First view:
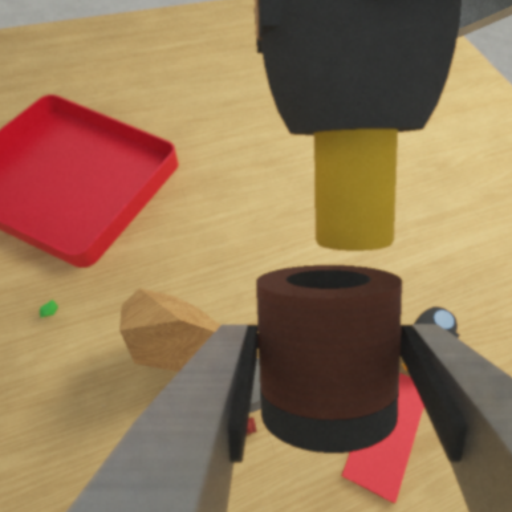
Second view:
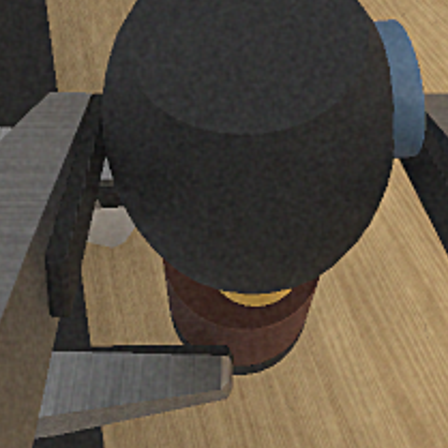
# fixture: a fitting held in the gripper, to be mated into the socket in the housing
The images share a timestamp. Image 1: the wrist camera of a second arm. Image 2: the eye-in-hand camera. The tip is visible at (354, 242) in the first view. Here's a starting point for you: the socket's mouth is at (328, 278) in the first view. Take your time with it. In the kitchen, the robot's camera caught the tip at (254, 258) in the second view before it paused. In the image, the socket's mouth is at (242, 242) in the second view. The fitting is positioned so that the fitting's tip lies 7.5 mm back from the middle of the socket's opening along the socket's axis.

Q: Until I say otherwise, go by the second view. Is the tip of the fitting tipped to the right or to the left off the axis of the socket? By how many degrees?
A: right, 4°

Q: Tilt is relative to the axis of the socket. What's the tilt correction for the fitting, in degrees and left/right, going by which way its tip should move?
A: 4° left

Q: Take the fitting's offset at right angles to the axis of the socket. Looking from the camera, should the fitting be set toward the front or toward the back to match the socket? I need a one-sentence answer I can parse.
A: It should be set toward the back.
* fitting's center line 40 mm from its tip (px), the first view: (356, 44)
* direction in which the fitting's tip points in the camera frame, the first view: [0.03, 0.97, 0.25]
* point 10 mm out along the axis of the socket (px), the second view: (244, 220)
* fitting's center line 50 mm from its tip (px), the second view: (247, 102)
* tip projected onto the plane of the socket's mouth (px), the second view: (252, 273)
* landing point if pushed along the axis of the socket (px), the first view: (353, 276)
